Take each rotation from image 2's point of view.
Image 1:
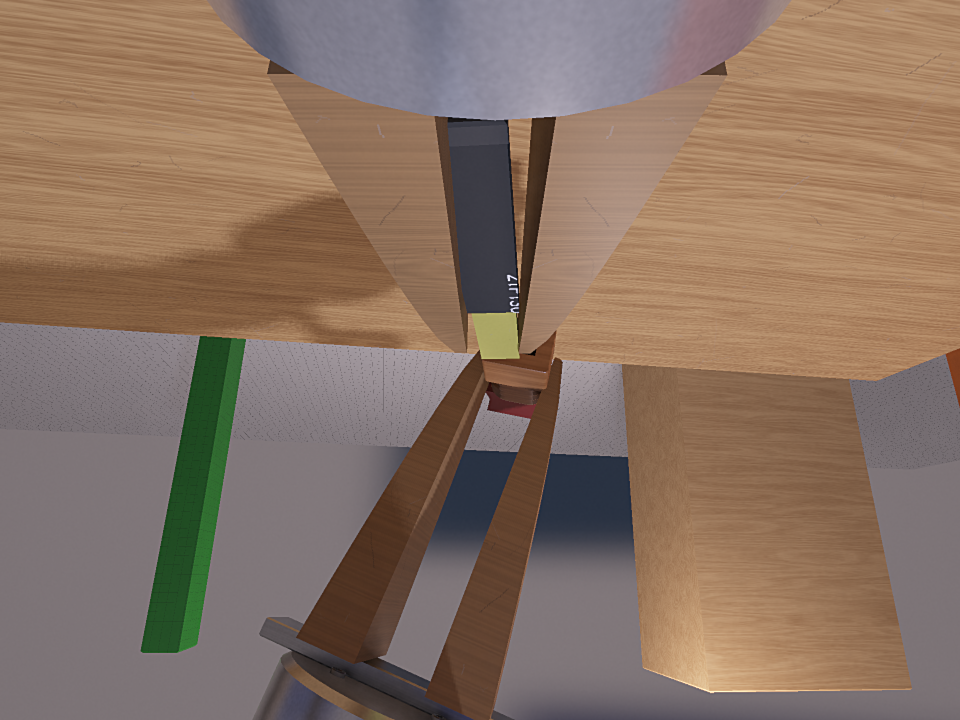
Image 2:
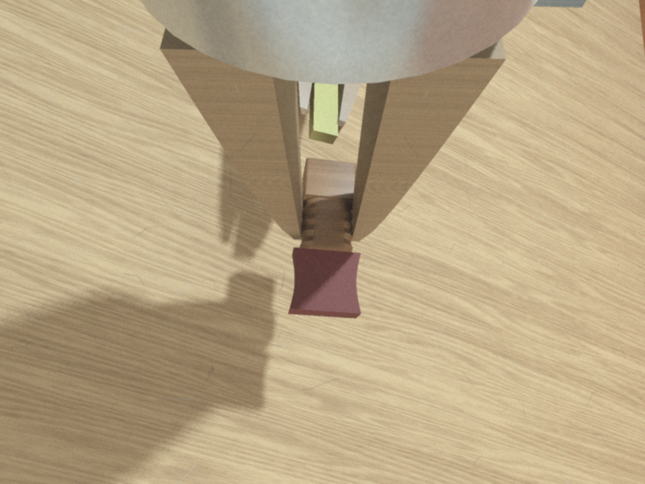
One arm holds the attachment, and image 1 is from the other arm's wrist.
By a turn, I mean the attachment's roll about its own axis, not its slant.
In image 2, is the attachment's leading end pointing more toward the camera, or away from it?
away
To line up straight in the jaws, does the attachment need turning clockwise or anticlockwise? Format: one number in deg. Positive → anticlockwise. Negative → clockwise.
8
